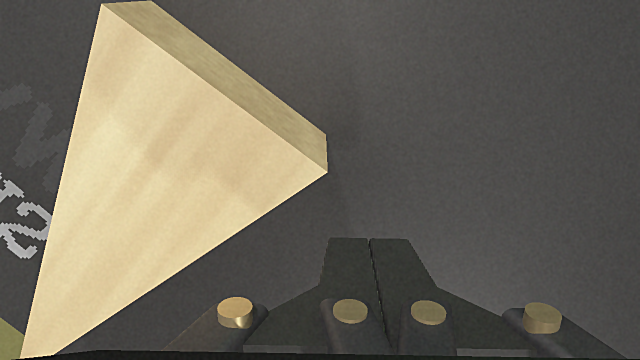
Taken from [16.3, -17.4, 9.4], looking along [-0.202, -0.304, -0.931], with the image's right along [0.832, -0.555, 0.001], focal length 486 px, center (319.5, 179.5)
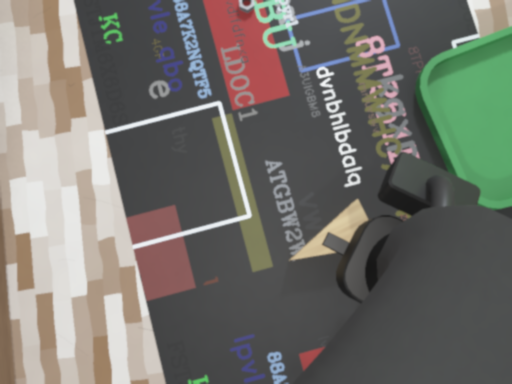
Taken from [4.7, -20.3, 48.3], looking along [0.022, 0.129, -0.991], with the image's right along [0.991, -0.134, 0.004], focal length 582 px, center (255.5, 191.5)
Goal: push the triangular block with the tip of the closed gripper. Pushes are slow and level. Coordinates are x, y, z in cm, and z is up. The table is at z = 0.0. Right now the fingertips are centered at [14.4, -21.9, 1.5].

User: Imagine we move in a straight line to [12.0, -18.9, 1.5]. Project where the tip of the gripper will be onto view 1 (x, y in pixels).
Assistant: [163, 208]

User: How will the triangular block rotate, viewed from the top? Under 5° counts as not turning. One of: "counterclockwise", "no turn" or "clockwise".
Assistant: no turn
